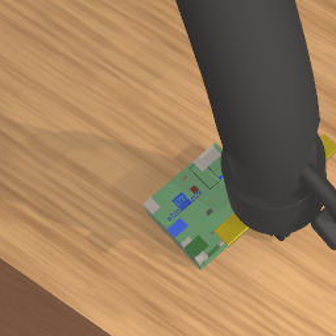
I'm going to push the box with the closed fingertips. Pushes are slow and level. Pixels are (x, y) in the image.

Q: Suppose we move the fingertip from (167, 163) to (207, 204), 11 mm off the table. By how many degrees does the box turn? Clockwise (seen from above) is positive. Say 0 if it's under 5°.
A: 0
